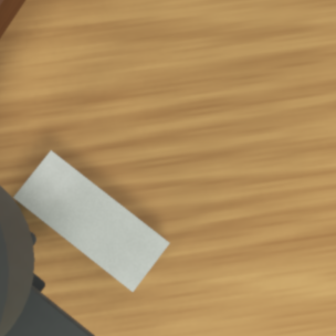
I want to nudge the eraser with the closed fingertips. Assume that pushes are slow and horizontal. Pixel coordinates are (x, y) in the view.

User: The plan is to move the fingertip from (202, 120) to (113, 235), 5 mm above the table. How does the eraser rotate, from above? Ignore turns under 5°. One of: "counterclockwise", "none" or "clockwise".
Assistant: clockwise
